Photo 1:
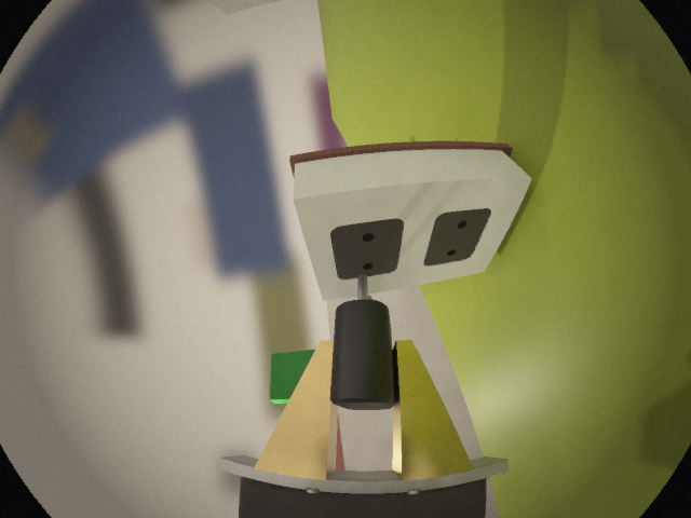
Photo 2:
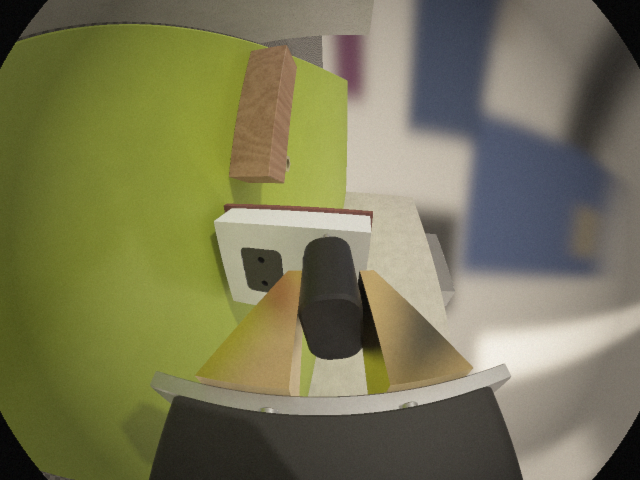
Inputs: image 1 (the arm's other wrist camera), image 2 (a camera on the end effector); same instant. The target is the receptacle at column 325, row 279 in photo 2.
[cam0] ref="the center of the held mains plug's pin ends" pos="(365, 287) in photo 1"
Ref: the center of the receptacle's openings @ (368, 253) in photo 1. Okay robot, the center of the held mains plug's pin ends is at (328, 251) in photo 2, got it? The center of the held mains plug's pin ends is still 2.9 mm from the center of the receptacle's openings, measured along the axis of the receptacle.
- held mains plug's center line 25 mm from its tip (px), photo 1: (365, 334)
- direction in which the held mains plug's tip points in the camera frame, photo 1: [0.04, -0.77, 0.64]
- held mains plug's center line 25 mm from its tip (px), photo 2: (330, 280)
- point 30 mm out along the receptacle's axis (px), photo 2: (316, 314)
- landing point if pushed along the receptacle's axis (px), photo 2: (329, 249)
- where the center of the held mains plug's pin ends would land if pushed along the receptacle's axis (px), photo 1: (364, 282)
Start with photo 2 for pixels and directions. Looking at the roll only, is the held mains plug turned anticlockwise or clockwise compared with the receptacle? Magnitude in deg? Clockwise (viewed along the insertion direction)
7.8° anticlockwise
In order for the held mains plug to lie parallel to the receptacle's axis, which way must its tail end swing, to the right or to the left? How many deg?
10.0° left
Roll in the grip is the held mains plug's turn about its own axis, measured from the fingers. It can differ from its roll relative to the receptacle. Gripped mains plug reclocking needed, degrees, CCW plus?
-7.8°
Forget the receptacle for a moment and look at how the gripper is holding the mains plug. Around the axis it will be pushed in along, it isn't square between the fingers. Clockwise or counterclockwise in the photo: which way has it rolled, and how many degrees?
counterclockwise, 7.8 degrees
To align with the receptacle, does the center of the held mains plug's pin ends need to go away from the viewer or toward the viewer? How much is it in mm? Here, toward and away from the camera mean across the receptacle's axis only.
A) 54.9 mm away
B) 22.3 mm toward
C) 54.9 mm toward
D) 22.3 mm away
D
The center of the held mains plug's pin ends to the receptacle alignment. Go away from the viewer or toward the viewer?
away
